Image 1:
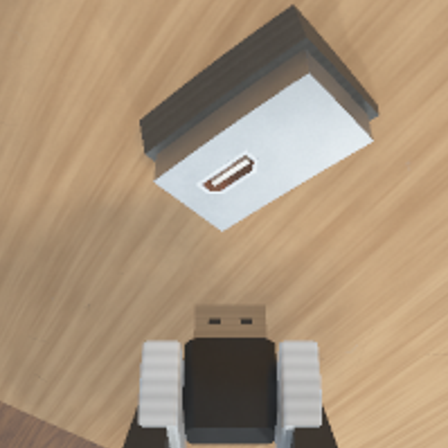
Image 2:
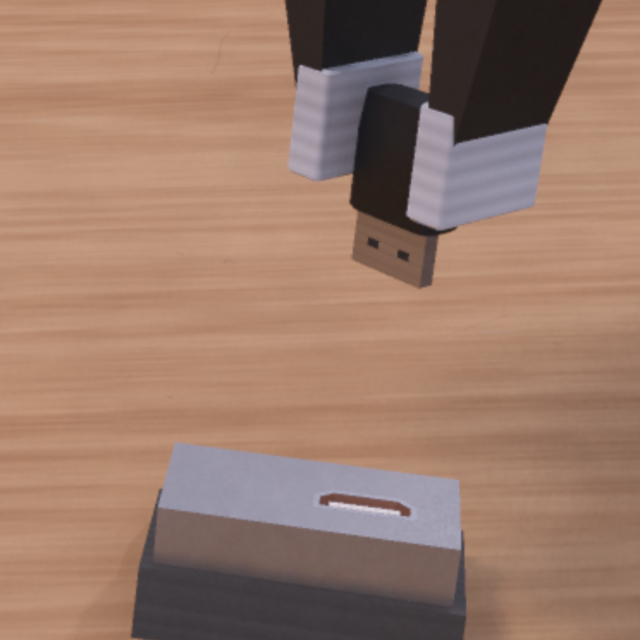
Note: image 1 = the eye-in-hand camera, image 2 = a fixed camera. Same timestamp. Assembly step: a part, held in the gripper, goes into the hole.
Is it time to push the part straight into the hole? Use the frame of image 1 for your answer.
No. Turn the part 42 degrees counterclockwise, as seen from its tail end. Then push it straight in.
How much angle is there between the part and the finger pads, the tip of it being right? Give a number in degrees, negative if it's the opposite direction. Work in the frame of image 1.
0
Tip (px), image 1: (230, 310)
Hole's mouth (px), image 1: (229, 175)
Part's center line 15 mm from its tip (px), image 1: (230, 374)
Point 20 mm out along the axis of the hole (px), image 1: (229, 235)
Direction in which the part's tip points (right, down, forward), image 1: [0.00, -0.88, 0.48]
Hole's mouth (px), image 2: (365, 504)
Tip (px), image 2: (395, 272)
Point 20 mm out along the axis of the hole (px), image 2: (379, 393)
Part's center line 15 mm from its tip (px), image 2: (407, 181)
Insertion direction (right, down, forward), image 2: [-0.01, 0.92, 0.38]
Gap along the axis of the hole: 41 mm
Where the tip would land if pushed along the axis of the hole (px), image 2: (364, 504)
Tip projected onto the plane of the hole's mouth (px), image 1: (230, 175)
